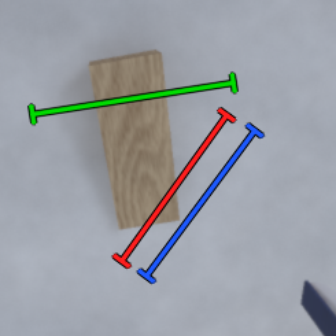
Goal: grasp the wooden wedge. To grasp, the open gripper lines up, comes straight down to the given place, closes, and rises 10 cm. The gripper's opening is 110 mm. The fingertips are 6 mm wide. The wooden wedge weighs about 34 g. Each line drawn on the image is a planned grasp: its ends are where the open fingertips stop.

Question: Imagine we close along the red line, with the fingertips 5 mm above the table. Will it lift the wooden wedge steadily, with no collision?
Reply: No
